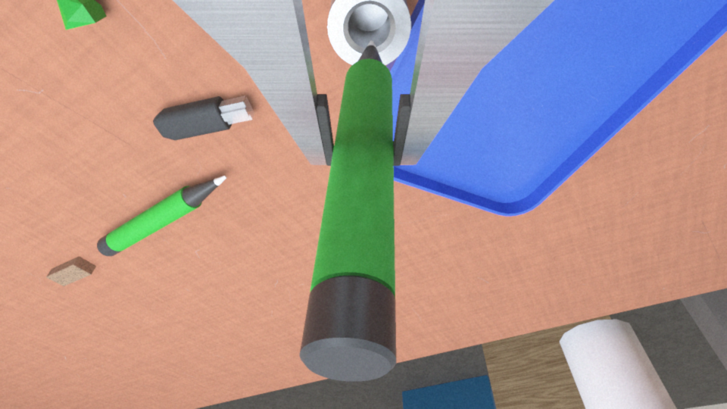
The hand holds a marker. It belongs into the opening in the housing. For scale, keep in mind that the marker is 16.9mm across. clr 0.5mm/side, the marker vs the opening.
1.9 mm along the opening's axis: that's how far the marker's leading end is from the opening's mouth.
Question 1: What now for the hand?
Swing the marker's back end 3 degrees to the right, pivoting on its leading end. Shift the marker 0.8 mm to the left and 4.9 mm nearer to the camera. Then guide it straight in.
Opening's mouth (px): (369, 28)
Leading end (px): (371, 42)
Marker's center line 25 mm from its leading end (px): (369, 70)
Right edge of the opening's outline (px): (390, 27)
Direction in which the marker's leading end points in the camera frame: [0.05, -0.71, 0.70]
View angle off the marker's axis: 22 degrees
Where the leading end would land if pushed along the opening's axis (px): (371, 40)
